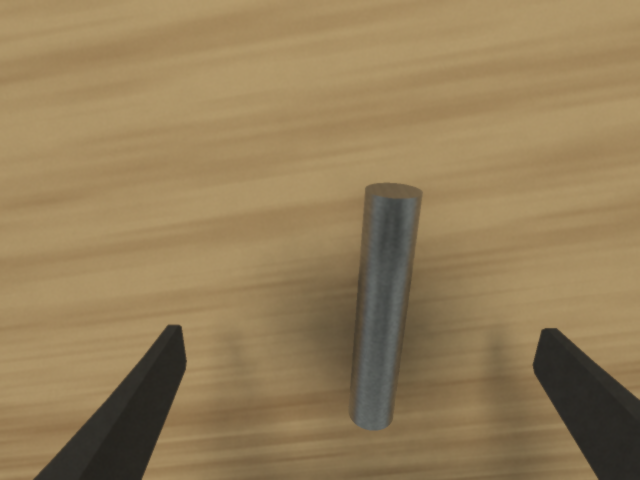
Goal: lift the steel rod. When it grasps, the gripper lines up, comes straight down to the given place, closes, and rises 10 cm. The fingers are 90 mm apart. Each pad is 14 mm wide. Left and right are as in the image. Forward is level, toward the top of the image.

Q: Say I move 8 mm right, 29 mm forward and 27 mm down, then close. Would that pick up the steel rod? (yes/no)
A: yes

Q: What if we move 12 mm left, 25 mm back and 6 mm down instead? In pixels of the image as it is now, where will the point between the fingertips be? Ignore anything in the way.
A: [313, 402]
